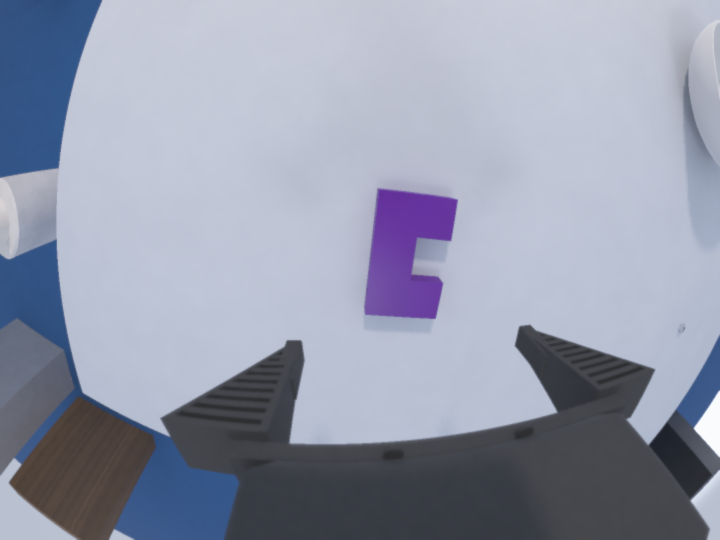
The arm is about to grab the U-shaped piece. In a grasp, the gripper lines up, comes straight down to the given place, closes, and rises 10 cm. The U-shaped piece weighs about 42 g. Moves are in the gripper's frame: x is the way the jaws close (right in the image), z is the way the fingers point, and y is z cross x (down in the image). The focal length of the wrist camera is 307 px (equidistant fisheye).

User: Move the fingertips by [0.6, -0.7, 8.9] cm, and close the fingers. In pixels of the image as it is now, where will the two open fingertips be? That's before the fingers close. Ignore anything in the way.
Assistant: [330, 264] and [464, 259]

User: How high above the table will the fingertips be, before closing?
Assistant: 0.7 cm

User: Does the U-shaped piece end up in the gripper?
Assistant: Yes.

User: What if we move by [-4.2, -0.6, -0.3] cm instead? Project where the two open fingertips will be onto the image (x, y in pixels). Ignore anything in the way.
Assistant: [204, 340] and [429, 336]

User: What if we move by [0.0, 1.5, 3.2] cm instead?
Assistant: [315, 339] and [485, 329]

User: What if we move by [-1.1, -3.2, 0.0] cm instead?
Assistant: [265, 277] and [506, 268]

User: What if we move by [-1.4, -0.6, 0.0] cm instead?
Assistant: [269, 339] and [491, 328]
